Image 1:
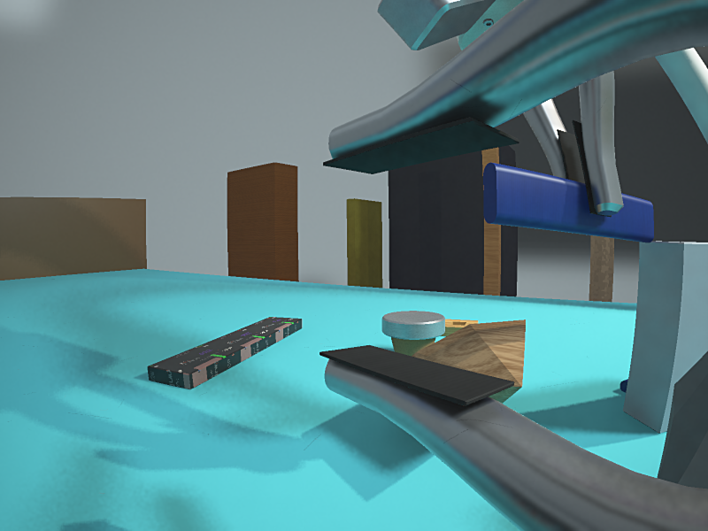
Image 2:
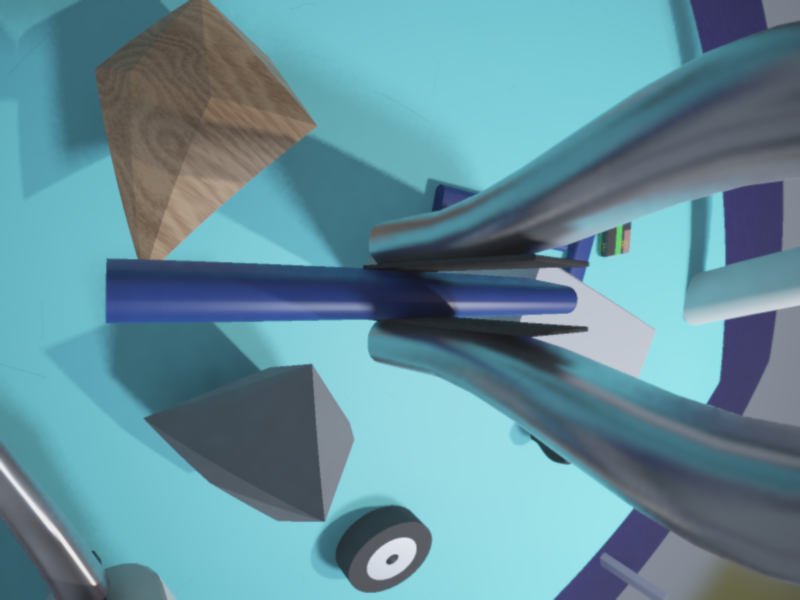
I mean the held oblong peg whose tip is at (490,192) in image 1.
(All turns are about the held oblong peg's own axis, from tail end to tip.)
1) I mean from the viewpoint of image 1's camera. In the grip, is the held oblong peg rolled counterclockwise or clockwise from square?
clockwise
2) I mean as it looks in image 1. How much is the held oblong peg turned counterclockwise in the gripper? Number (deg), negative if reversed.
-9
